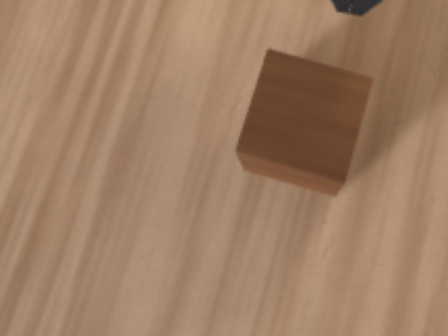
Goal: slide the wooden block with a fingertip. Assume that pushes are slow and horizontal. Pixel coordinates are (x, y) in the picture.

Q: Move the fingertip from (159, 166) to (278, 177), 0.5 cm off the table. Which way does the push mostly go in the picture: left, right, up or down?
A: right

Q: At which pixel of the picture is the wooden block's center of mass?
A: (303, 127)

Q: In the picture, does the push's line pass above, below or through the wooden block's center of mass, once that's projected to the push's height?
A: Below it

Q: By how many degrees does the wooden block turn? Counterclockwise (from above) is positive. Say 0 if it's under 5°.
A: 38
